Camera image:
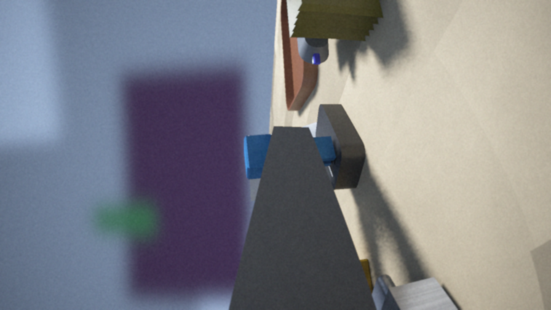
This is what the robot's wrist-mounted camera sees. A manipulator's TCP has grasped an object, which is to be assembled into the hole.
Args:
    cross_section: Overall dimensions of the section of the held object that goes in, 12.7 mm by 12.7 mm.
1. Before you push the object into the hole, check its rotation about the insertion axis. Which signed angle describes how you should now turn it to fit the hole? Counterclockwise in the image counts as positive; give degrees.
+29°

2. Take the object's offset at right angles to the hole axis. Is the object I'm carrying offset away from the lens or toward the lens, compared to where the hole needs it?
It's offset toward the lens.

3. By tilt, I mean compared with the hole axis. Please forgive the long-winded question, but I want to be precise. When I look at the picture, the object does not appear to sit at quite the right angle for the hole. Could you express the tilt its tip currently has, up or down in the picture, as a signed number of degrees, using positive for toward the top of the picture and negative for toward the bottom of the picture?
+3°

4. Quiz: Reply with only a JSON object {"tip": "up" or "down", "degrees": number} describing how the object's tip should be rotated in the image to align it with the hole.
{"tip": "down", "degrees": 3}

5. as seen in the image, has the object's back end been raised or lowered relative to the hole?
it's been lowered.

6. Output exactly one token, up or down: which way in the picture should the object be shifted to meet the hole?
down

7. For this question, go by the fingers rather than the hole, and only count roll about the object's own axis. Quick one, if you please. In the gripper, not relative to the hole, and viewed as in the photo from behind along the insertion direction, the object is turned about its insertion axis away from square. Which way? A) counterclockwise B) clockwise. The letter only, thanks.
B

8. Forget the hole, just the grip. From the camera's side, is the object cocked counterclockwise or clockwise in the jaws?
clockwise

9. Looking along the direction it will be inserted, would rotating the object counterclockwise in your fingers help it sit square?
Yes
